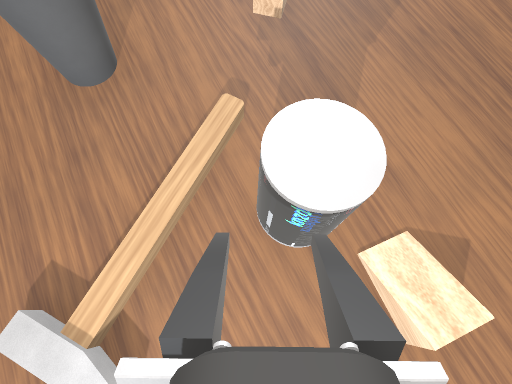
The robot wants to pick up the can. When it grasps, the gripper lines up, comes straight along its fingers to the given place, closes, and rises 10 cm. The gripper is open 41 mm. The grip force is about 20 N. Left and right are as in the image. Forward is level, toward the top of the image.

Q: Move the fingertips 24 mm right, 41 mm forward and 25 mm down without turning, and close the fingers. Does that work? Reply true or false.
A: false
